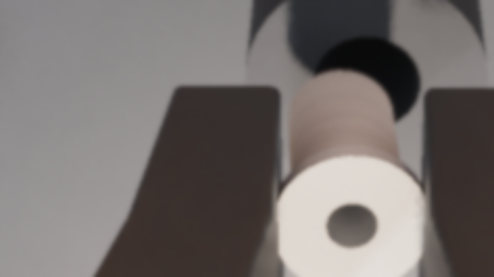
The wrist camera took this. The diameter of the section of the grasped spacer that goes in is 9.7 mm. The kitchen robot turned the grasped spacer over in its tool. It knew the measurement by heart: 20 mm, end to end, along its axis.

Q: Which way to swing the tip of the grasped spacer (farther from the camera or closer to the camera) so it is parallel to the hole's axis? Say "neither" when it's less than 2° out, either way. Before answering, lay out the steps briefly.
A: If it were straight, the grasped spacer would be seen about 31° from end-on
It's seen about 27° from end-on
Its tail end leans 31 - 27 = 4° closer to the camera, so its tip points farther from the camera
Final answer: Closer
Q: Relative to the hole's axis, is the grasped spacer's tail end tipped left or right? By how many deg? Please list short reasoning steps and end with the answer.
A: Tip at x=340, y=118
10 mm back along its center line: x=345, y=170
If it were straight, that would be at x=339, y=176
The difference has a component of 6.7 px right
At about 11.39 px/mm, that's 6.7 / 11.39 = 0.6 mm
Its tail end leans asin(0.6 / 10) = 3° that way, so its tip points left
Final answer: Right, 3°
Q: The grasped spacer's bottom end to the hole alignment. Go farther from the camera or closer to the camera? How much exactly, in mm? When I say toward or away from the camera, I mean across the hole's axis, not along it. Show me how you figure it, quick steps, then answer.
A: Tip at x=340, y=118, hole at x=367, y=84
Gap along the axis ≈ 4.3 mm
Pushed straight in, it lands at x=340, y=95
Its miss has a component of 11.9 px farther from the camera
Scale that way ≈ 9.24 px/mm
Offset = 11.9 / 9.24 = 1.3 mm
Final answer: Closer, 1.3 mm
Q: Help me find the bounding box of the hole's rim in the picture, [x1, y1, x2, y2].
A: [313, 36, 421, 130]
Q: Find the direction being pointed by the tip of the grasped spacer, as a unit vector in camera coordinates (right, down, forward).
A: [-0.09, -0.49, 0.87]
